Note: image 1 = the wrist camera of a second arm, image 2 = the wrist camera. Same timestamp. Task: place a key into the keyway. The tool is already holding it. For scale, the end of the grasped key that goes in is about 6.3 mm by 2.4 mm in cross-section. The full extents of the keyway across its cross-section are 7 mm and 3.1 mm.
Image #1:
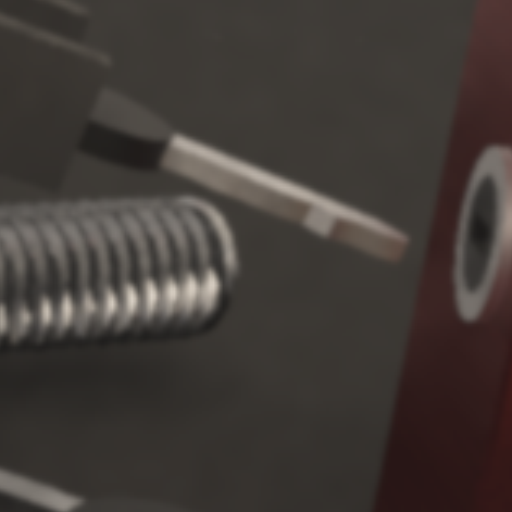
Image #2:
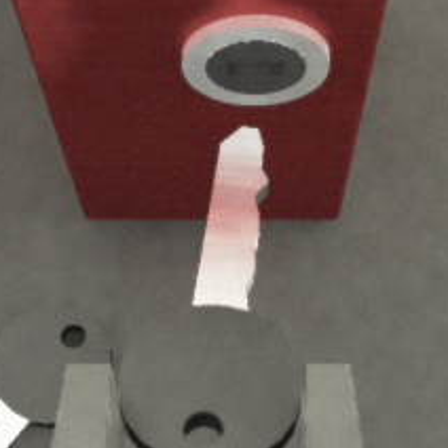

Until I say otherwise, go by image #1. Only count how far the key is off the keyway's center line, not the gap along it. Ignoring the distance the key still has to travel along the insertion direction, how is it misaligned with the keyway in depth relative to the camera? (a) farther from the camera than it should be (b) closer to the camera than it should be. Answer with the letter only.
a
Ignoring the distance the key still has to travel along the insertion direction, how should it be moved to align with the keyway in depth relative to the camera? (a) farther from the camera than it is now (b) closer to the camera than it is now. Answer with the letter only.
b
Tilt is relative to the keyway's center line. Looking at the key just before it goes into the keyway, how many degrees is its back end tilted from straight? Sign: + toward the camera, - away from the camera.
-3°
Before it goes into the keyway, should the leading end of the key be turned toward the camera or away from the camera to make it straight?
away
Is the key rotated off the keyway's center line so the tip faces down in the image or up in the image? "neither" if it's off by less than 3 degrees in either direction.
down
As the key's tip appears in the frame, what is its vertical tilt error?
Tip tilted down
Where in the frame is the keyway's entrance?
(480, 234)
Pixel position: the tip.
(401, 250)
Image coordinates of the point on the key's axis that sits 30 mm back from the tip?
(135, 136)
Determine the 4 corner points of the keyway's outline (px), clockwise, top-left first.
(476, 210), (490, 228), (484, 258), (470, 239)
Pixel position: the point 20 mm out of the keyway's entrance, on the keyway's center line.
(289, 211)
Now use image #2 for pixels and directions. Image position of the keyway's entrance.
(255, 68)
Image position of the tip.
(249, 134)
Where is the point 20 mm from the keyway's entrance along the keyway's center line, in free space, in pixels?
(256, 219)
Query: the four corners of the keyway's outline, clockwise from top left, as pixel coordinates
(226, 61), (285, 61), (284, 75), (227, 75)
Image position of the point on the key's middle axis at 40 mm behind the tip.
(205, 425)
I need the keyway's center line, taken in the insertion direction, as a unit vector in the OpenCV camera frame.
[0.00, -0.94, 0.33]
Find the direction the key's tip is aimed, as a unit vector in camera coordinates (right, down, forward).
[0.12, -0.82, 0.55]
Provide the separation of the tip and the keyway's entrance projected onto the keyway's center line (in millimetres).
8 mm
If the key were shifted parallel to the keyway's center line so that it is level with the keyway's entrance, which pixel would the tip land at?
(249, 80)
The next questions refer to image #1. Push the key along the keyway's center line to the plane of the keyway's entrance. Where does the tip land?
(473, 258)
